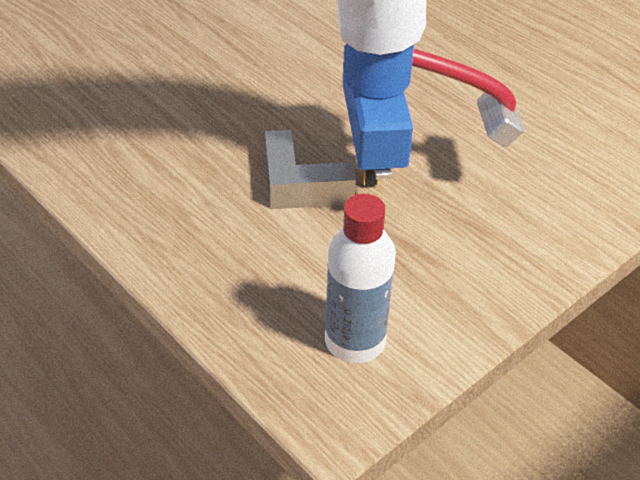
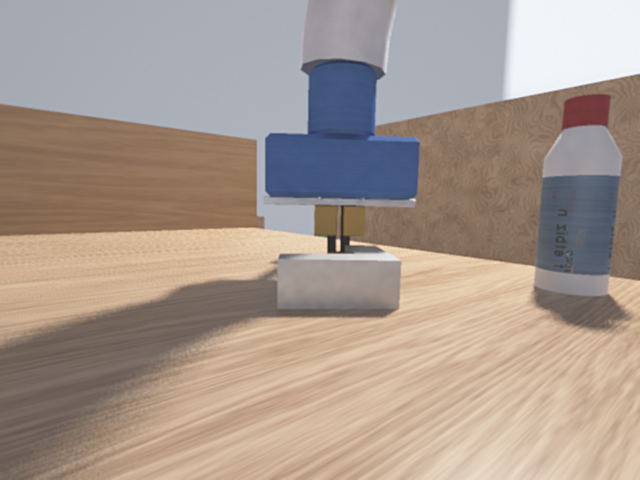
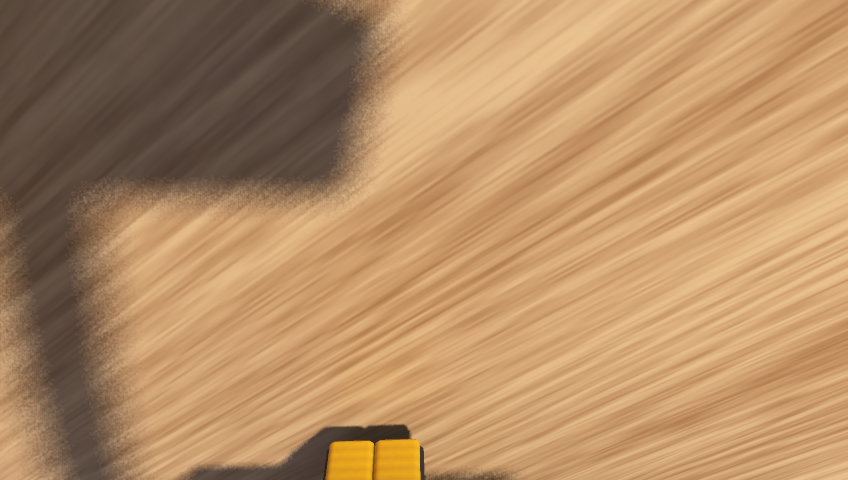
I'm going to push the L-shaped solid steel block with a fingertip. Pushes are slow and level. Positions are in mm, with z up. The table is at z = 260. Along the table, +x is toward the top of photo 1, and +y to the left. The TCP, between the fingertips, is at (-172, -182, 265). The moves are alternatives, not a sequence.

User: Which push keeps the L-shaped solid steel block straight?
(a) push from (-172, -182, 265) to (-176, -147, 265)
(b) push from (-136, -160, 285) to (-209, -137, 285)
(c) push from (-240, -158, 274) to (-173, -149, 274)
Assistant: (a)

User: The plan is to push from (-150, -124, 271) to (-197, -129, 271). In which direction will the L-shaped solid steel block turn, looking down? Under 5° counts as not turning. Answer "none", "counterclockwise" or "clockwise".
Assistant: clockwise

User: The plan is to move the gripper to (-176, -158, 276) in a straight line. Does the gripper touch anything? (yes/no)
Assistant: yes
